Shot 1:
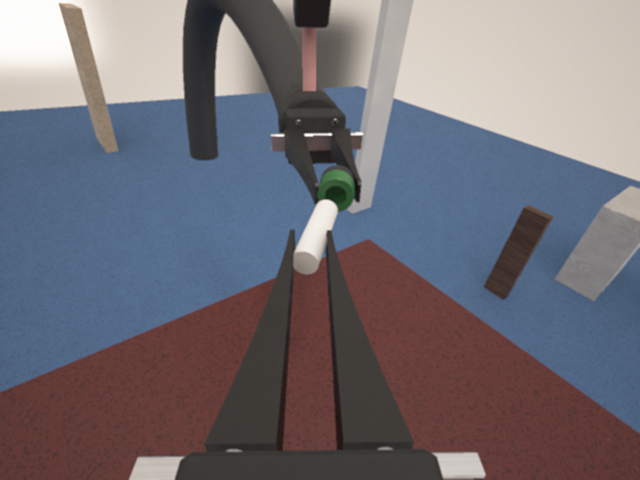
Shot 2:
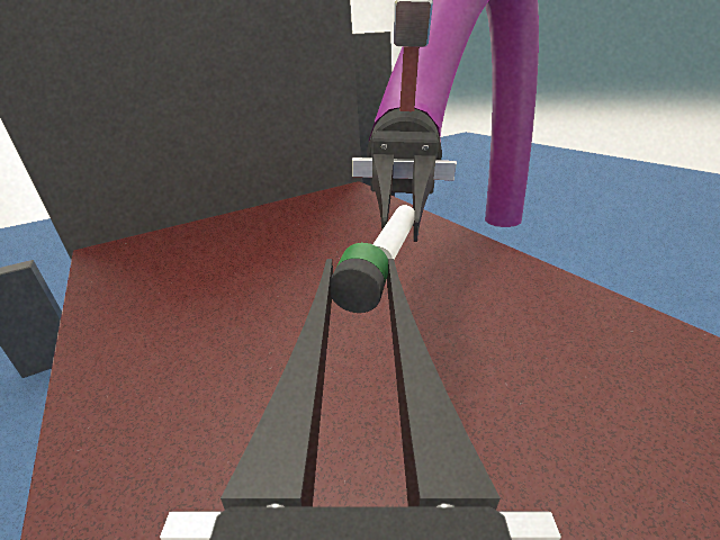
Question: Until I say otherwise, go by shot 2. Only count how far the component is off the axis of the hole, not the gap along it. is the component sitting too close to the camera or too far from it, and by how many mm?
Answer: too far from the camera, 2.3 mm
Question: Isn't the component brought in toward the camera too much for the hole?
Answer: No
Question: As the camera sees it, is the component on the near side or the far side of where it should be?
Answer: the far side
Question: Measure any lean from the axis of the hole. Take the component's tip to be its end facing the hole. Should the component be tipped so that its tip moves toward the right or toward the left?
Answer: Its tip should move toward the right.
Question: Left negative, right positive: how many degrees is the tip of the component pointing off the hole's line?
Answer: -7°
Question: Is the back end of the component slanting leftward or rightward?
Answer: It slants rightward.
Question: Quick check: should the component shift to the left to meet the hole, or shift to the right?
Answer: It should shift to the left.
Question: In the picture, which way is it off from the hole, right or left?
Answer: right
